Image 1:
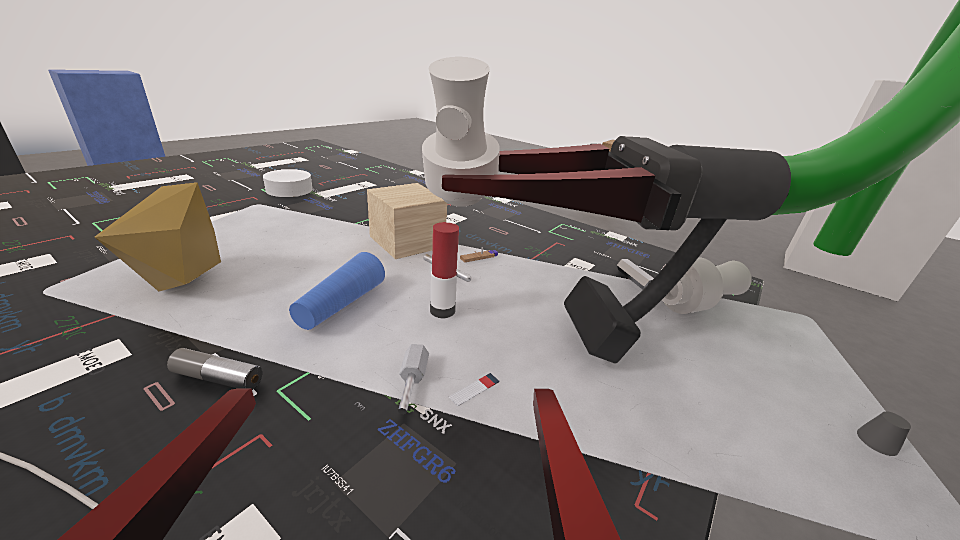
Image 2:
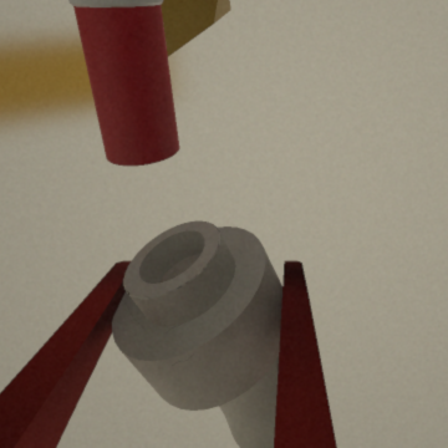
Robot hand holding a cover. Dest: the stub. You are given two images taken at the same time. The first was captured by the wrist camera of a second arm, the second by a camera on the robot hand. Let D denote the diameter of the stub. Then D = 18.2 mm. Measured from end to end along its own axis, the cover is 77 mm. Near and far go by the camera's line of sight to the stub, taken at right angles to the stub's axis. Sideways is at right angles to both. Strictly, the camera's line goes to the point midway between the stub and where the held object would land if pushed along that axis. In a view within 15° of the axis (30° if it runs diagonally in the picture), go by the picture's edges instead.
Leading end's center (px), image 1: [461, 193]
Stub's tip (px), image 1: [446, 227]
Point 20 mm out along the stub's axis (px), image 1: [447, 199]
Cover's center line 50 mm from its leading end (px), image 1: [460, 119]
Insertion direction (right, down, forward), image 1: [-0.08, 0.86, 0.50]
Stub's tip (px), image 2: [143, 151]
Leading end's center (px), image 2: [172, 255]
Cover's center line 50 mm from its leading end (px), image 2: [241, 362]
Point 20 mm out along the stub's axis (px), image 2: [155, 215]
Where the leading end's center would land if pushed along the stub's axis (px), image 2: [158, 165]
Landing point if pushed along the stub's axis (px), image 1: [459, 231]
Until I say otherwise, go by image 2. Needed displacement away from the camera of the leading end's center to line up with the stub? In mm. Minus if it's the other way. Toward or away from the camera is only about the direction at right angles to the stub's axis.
+10.8
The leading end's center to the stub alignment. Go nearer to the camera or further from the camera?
Further
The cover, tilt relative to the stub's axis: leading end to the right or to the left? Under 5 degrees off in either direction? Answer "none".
Left
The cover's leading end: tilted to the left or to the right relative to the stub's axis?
Left
